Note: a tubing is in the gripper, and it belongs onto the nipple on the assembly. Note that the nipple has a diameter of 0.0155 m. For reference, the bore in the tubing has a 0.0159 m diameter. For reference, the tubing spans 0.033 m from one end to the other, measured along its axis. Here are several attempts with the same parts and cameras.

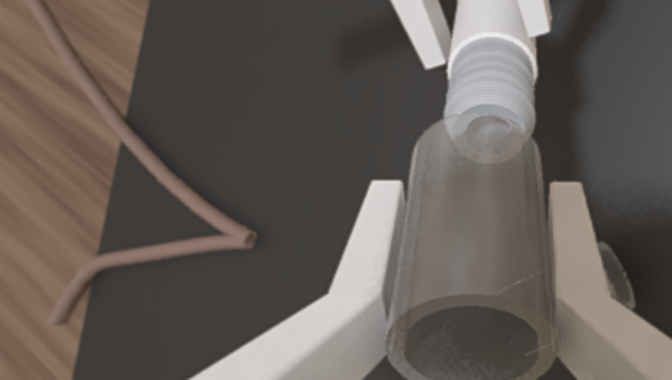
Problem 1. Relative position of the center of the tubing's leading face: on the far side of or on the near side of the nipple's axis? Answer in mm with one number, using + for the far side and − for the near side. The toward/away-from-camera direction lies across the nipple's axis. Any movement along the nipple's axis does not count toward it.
+0.5
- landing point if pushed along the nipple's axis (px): (478, 137)

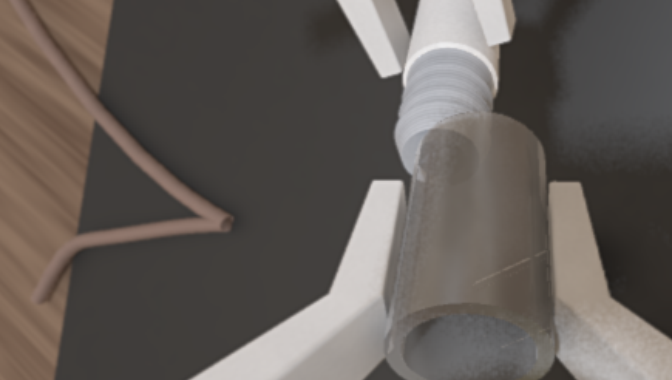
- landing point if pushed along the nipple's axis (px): (480, 159)

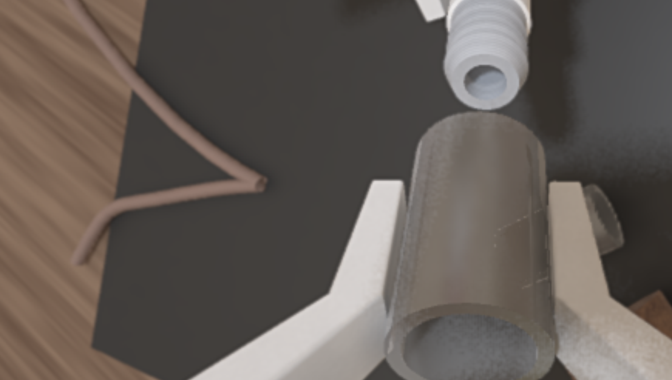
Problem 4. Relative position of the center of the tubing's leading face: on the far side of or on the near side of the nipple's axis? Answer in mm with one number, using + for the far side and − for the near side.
0.0
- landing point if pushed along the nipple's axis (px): (485, 82)

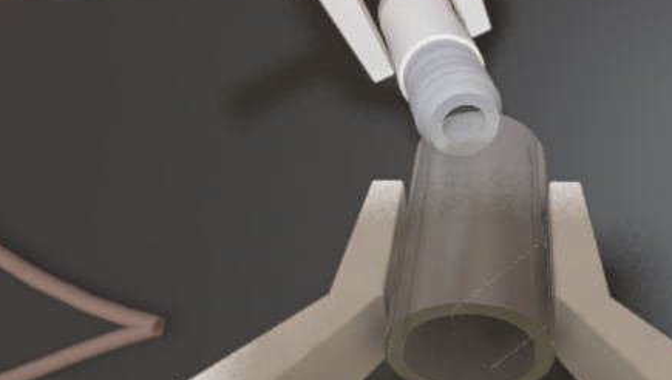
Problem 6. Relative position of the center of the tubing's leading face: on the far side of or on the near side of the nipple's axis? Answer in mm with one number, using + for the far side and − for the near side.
+0.2
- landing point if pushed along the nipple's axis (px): (465, 126)

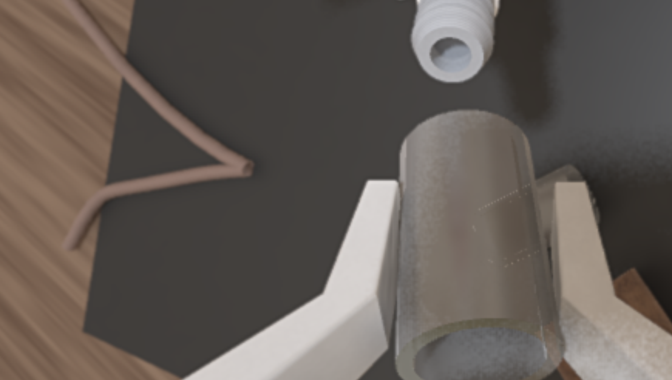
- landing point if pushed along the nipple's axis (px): (474, 57)

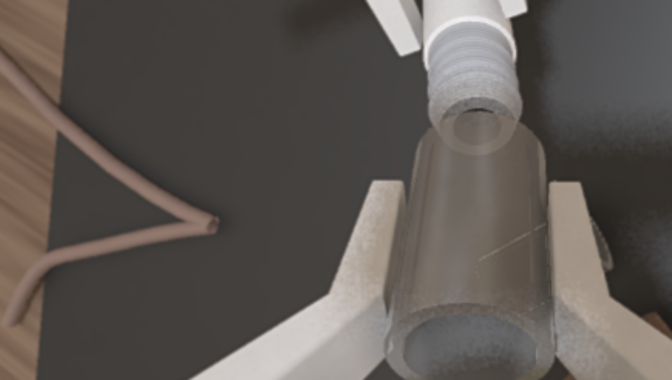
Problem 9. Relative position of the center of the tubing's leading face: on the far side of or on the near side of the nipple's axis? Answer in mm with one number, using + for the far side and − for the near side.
+1.7
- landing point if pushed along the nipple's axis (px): (478, 135)

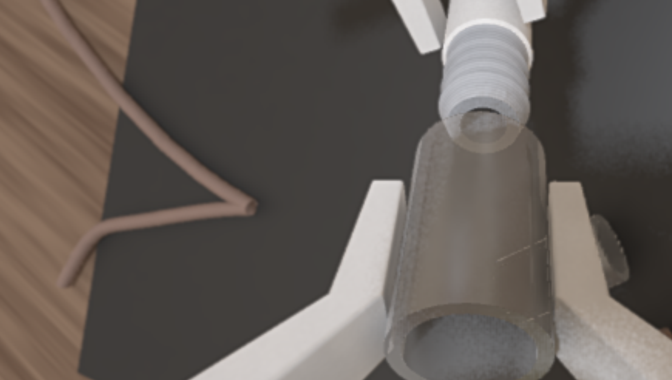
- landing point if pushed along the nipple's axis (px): (482, 125)

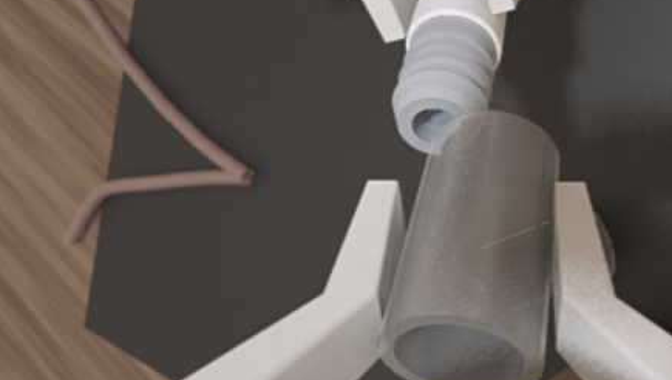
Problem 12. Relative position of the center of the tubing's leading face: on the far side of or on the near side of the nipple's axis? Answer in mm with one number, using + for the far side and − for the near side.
+1.3
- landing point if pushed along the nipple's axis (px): (496, 143)
